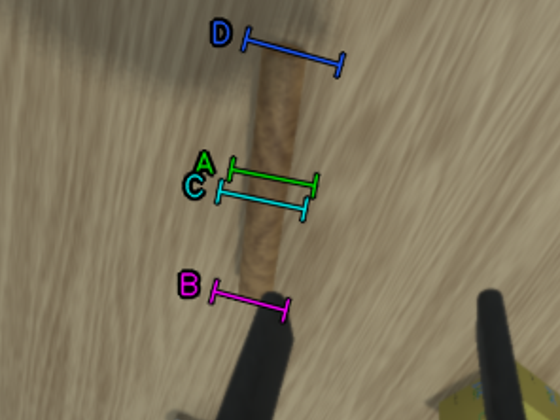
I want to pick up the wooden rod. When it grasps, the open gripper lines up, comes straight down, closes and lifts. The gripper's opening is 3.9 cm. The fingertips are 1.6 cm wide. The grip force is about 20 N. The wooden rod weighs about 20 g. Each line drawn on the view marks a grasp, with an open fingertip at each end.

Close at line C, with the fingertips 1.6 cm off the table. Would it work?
No
